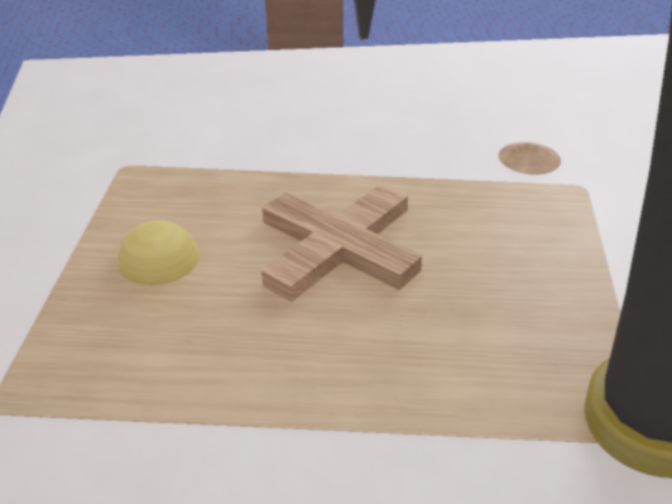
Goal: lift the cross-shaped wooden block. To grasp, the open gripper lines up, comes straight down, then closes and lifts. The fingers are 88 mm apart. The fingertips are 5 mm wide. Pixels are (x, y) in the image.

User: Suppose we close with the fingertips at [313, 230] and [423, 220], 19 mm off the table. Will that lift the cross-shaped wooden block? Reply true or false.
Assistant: false
